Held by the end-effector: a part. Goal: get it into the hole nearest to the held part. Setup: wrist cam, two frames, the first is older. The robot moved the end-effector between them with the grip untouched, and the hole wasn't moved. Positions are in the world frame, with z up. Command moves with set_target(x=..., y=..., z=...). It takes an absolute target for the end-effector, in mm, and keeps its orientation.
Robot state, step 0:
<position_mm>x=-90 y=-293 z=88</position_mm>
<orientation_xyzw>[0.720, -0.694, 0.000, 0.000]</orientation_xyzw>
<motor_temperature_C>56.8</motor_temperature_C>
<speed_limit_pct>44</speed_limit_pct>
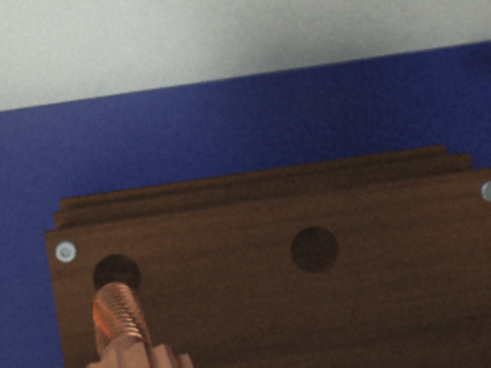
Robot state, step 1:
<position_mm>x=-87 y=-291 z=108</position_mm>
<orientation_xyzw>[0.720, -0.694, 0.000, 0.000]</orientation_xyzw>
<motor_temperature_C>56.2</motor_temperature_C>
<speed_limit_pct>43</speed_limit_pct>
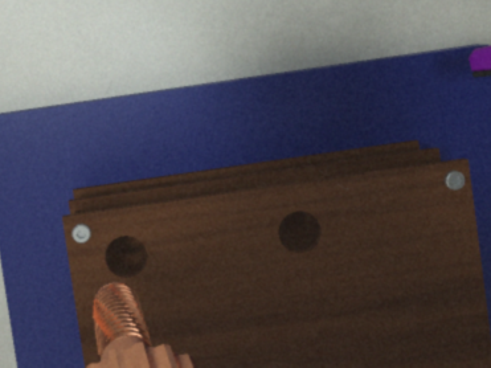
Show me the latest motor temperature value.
56.2 C
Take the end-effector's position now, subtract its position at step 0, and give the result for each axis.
x=3 y=2 z=20
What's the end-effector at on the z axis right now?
108 mm
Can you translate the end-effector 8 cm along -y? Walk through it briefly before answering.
Now at x=-87 y=-291 z=108
Move by x=0 y=-80 z=0
x: -87 + 0 = -87
y: -291 - 80 = -371
z: 108 + 0 = 108
So: set_target(x=-87, y=-371, z=108)
